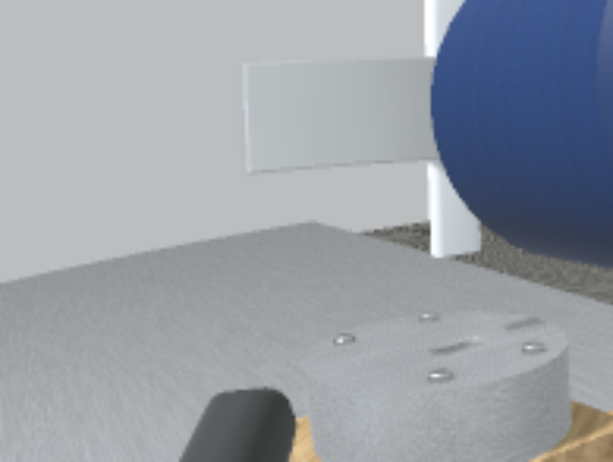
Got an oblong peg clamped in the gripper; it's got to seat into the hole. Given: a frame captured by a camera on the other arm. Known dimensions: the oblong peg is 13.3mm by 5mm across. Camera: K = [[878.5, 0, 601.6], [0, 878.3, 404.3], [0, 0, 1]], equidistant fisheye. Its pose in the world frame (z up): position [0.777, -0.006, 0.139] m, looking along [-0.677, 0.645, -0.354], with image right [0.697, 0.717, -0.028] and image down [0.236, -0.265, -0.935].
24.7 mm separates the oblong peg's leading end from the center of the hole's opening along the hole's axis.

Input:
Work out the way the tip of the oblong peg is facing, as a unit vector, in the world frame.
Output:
[-0.11, 0.04, -0.99]

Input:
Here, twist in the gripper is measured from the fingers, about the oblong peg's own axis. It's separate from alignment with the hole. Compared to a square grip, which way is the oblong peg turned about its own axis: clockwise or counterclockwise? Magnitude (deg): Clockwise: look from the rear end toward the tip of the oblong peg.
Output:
Can't tell exactly from this view: probably between 6° clockwise and 23° counterclockwise. I'd look again from closer, or from another side.

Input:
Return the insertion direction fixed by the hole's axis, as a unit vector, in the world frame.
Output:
[0.00, 0.00, -1.00]

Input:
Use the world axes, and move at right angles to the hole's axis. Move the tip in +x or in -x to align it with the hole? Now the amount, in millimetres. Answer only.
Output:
0 mm

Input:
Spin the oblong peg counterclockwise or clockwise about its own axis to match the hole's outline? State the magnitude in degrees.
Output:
Hard to tell from this view: probably between 2° clockwise and 27° counterclockwise. I'd look again from closer, or from another side.

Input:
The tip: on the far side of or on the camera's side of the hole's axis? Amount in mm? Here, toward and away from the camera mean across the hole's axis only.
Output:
Hard to tell from this view: probably between 9 mm to the camera's side and 4 mm to the far side. I'd look again from closer, or from another side.

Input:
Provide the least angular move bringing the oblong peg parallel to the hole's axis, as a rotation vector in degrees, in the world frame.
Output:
[-2, -6, 0]

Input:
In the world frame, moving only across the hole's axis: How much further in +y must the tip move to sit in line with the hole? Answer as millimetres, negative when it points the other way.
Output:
-2

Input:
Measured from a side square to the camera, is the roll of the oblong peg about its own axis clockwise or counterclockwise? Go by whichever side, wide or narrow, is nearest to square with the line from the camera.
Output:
counterclockwise

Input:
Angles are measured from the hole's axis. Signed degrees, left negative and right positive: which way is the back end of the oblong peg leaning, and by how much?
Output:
+2°

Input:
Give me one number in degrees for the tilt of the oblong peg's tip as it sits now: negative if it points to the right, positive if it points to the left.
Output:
+2°
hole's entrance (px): (457, 345)
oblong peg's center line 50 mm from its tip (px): (451, 55)
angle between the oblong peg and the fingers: 80°
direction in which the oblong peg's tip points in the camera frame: [-0.02, 0.89, 0.45]
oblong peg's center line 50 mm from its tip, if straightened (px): (444, 55)
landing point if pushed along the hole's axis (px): (462, 344)
